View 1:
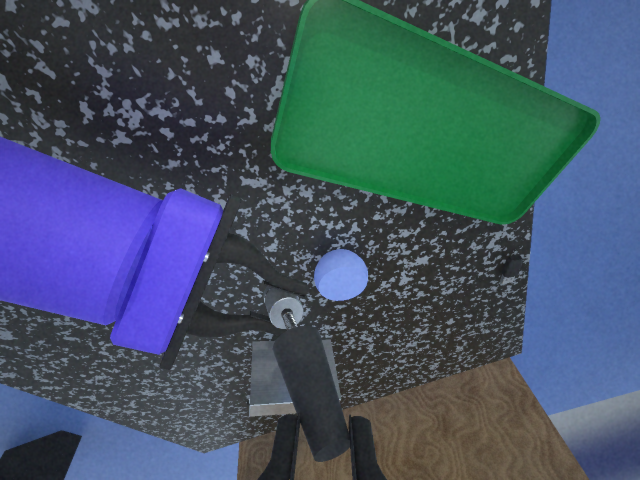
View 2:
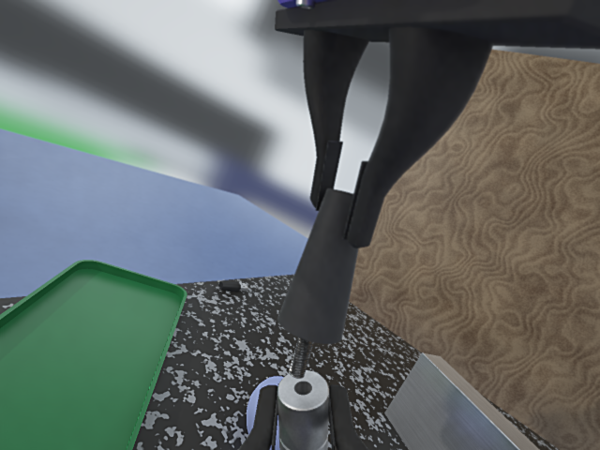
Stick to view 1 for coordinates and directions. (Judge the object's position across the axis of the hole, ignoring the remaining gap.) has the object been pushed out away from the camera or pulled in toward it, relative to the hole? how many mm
pulled in toward the camera, 3.3 mm

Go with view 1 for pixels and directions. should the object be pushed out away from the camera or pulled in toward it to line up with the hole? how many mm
pushed out away from the camera, 3.3 mm

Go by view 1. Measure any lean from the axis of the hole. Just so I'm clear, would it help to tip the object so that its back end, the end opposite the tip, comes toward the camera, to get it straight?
Yes

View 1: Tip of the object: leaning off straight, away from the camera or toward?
Toward
